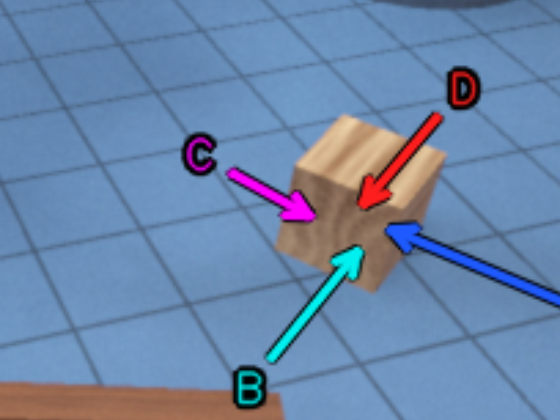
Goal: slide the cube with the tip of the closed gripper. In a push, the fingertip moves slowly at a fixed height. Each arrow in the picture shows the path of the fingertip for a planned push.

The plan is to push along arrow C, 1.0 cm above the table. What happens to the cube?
It slides, and turns counterclockwise by about 15° (seen from above).
